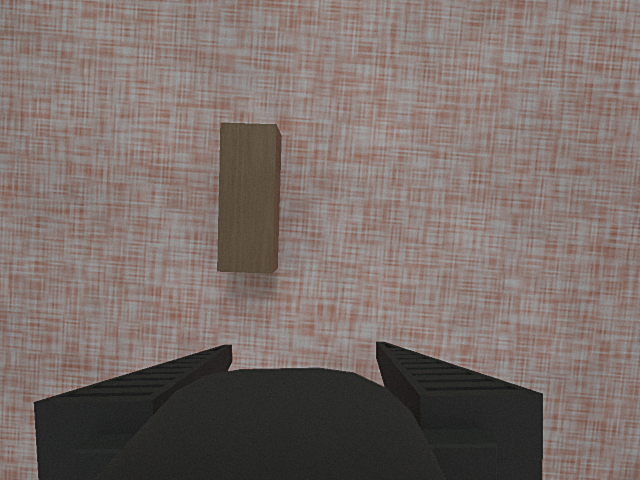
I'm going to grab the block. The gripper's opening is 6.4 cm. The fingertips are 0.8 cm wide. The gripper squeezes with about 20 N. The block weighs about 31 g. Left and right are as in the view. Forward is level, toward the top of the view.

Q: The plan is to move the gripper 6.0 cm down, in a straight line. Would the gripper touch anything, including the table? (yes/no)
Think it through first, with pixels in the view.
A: Path of the gripper's tip: (303, 351) to (309, 313)
Height above the table: 5.4 cm to -0.6 cm
After 5.4 cm, a finger hits the table at (367, 309).
Answer: yes
